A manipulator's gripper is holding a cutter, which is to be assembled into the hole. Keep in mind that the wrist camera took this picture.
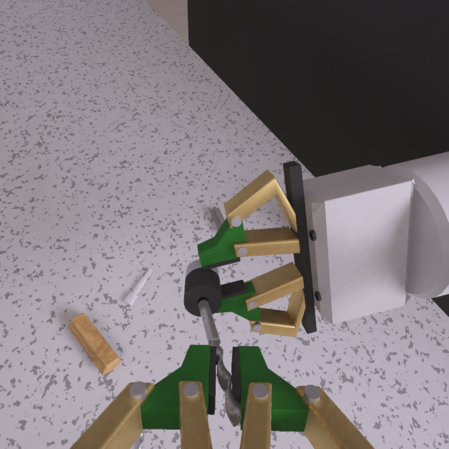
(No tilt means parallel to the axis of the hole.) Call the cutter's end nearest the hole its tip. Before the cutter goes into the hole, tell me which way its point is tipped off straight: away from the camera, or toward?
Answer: Away
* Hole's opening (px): (203, 301)
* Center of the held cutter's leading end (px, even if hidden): (203, 303)
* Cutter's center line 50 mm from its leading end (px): (232, 404)
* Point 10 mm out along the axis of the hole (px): (203, 316)
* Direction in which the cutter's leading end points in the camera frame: [-0.23, -0.36, 0.90]
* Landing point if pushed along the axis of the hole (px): (203, 301)
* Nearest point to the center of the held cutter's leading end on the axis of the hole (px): (203, 303)
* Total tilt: 9°
